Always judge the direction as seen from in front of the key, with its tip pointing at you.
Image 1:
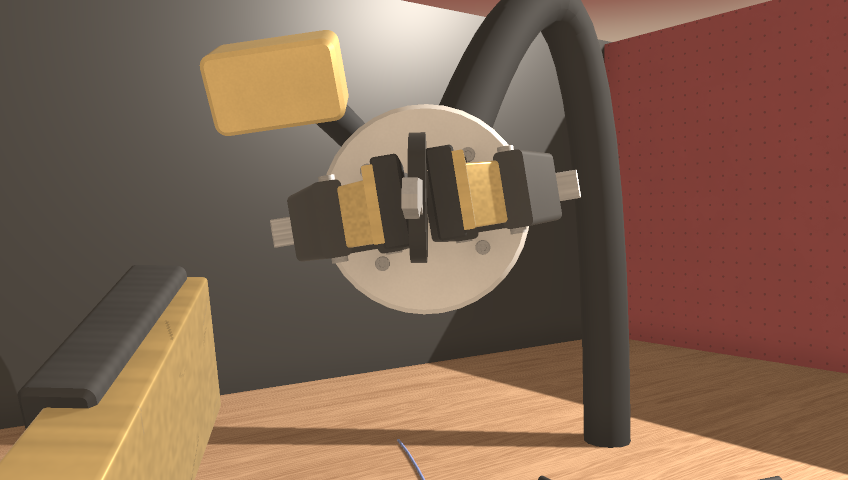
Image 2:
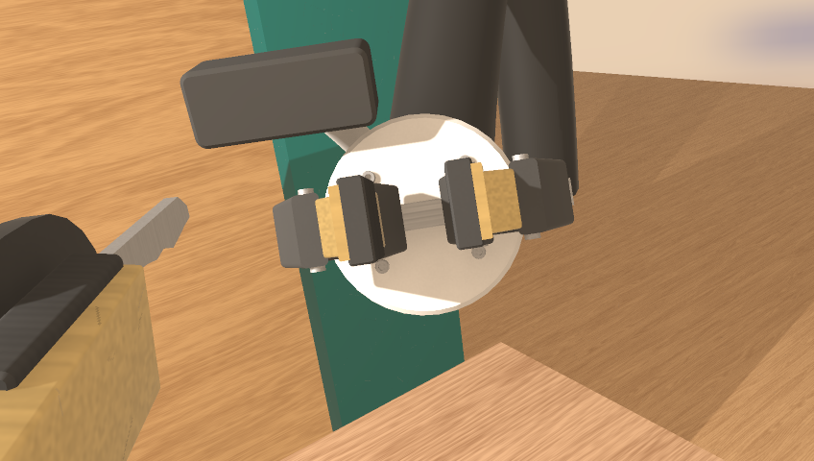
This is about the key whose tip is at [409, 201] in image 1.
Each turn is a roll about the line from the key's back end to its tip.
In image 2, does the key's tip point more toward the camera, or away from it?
away
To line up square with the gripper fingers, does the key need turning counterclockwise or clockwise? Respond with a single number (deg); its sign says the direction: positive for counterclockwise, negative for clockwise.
9
